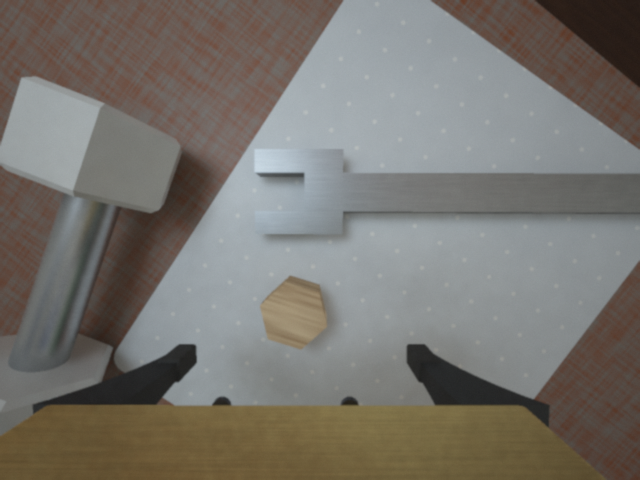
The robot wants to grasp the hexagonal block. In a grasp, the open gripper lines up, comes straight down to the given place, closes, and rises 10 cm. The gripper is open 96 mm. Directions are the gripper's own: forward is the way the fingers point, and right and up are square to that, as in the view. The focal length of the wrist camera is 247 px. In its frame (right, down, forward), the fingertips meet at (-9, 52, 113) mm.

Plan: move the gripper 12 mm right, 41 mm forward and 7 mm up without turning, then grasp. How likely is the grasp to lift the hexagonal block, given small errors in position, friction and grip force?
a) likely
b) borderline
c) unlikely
a
